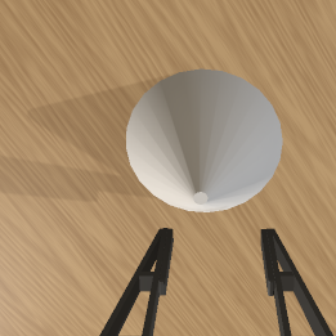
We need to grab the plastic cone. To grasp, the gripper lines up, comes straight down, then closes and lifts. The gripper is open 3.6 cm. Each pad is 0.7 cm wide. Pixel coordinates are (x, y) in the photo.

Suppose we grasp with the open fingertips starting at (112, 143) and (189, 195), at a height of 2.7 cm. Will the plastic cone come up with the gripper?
No.
